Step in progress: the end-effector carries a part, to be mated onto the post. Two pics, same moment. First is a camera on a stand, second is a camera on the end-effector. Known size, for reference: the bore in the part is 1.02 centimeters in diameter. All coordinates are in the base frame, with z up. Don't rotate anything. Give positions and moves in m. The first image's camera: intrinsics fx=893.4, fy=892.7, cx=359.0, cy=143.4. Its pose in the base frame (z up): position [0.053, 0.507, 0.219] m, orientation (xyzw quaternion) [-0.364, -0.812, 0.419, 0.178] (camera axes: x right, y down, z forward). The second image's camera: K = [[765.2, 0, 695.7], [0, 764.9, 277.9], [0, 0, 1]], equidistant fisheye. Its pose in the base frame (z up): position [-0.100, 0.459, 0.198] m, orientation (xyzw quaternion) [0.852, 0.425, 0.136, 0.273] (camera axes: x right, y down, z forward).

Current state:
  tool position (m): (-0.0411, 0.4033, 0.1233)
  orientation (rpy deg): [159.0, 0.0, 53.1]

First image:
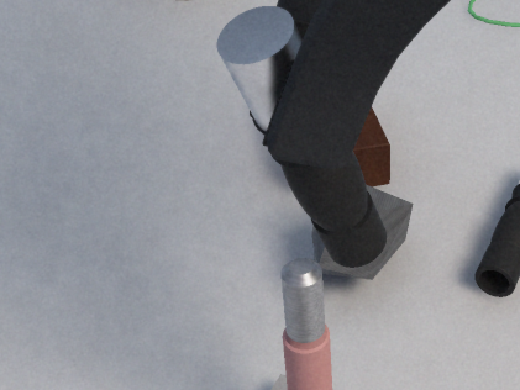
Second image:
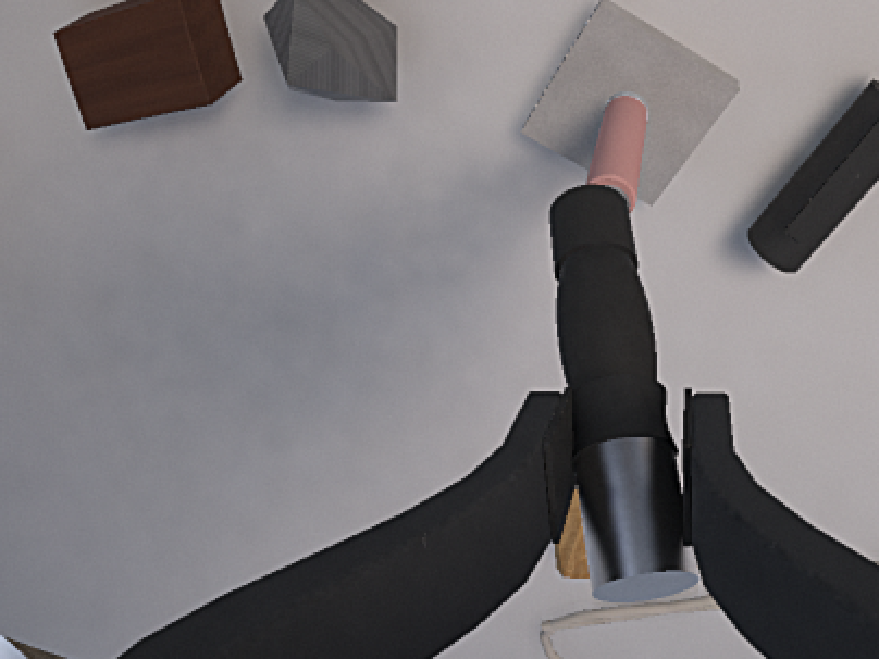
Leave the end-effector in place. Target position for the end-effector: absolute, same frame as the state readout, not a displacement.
(-0.0411, 0.4033, 0.1233)
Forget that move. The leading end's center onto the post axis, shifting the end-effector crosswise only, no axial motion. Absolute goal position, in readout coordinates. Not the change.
(-0.0305, 0.3956, 0.1233)
